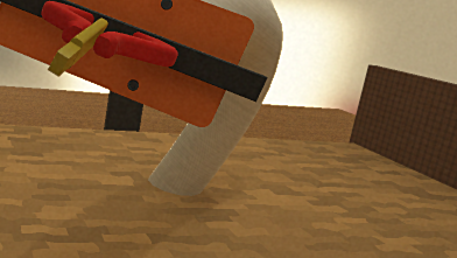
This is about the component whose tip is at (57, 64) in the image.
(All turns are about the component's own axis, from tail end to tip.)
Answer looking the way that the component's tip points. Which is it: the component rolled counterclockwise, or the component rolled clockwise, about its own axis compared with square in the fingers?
Counterclockwise
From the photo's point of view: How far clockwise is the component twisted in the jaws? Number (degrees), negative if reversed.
10
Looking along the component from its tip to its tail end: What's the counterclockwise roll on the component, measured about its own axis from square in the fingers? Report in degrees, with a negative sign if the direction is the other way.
-10
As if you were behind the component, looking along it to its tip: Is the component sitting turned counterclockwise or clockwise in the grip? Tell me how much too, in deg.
Counterclockwise, 10 degrees
